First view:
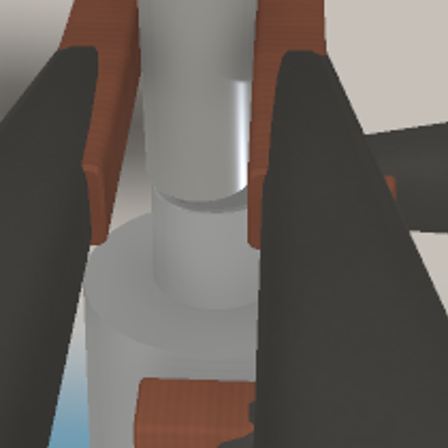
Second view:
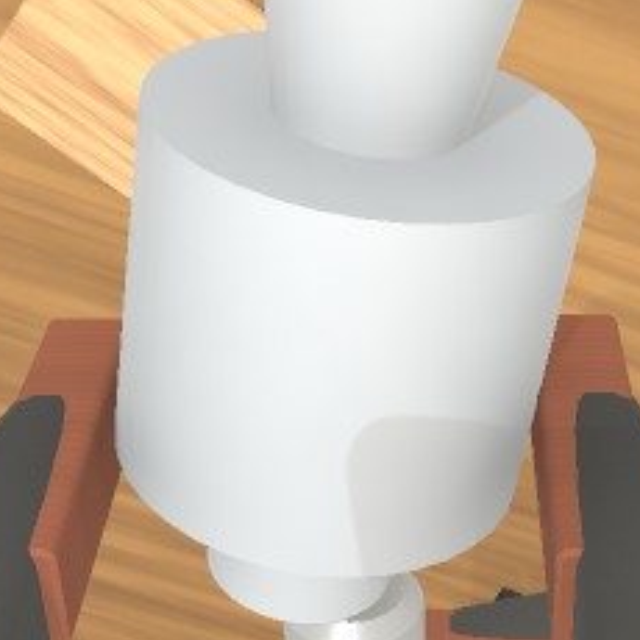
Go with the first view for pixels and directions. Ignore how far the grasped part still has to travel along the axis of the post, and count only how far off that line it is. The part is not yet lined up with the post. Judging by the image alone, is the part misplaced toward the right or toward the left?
Toward the right
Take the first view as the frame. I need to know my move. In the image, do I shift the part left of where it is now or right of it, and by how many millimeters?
Left of it, 2 mm
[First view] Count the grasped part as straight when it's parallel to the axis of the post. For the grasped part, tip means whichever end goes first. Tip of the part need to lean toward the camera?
Yes
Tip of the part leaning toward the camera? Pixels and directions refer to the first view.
No
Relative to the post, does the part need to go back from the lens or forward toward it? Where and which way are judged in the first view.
Forward toward the lens, 5 mm.
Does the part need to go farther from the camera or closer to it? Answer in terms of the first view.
Closer to the camera, by 5 mm.
